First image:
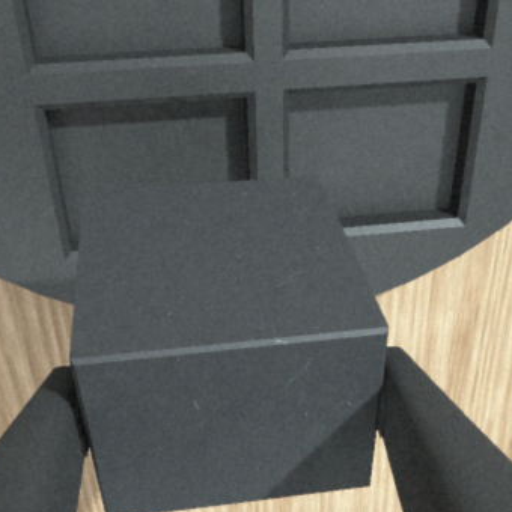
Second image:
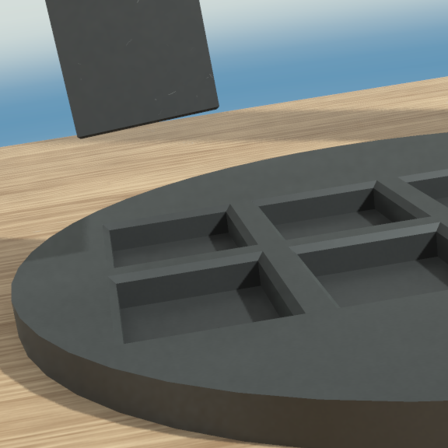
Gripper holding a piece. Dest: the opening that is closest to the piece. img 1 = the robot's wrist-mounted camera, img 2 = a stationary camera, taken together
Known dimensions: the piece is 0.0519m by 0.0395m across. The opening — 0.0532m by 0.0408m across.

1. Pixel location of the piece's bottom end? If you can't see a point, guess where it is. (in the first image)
(207,258)

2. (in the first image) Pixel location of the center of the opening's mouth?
(155,180)

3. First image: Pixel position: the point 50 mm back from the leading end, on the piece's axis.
(231,397)

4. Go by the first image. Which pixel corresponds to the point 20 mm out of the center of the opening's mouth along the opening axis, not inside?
(158,210)

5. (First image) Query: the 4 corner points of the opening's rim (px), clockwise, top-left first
(43,112), (248,99), (252,238), (70,254)

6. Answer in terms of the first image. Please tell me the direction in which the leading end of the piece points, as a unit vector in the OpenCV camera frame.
[-0.16, -0.63, 0.76]

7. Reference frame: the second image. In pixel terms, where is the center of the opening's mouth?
(173,233)

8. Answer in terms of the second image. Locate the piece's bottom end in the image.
(143,113)

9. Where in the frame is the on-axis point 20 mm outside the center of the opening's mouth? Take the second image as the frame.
(164,172)

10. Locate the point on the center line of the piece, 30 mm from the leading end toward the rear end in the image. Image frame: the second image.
(121,10)

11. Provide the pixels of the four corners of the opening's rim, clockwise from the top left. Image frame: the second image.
(108,224), (225,205), (250,243), (113,266)

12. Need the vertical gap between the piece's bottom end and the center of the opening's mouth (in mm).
40 mm

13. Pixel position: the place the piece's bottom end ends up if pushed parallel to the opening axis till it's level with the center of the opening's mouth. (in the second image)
(163,243)

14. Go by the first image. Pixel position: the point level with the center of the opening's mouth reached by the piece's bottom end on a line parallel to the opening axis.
(194,192)

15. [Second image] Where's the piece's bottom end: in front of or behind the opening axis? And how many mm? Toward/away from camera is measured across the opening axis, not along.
In front, 11 mm

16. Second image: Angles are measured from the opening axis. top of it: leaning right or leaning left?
left

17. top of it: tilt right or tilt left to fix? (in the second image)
right

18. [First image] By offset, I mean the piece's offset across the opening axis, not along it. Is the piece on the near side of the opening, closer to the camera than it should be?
No
